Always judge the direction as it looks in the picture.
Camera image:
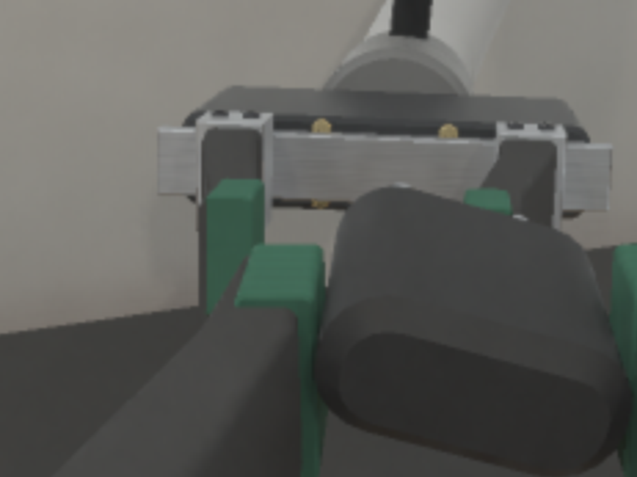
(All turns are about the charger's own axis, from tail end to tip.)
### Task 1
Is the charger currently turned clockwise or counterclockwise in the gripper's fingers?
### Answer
clockwise

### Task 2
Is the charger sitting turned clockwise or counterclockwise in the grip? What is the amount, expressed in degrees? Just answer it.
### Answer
clockwise, 17°
